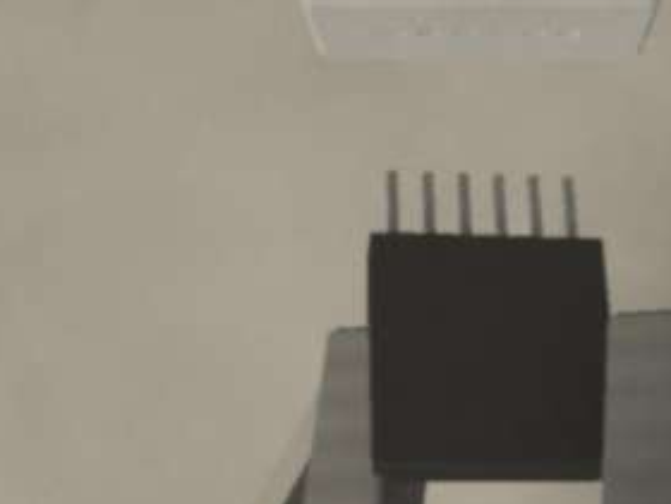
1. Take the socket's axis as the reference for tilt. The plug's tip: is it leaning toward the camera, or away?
away
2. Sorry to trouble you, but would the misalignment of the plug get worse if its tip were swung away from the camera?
Yes
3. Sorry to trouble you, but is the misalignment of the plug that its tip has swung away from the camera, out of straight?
Yes
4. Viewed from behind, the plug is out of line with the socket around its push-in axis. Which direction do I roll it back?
Counterclockwise
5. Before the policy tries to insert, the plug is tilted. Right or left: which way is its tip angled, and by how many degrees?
Left, 2.8 degrees
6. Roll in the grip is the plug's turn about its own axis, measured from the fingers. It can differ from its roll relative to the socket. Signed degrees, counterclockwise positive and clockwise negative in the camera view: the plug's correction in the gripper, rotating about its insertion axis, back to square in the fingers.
24.2°
